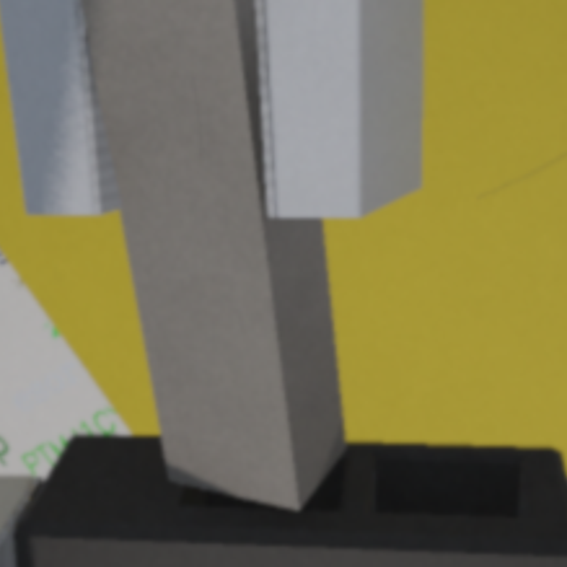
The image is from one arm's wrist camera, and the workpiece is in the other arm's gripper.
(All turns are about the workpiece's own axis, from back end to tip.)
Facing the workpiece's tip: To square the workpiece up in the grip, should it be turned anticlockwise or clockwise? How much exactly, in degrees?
clockwise, 6°

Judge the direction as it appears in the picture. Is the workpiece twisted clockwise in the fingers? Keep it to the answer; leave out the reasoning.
yes

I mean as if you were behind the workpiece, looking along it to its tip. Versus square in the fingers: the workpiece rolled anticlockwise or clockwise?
clockwise
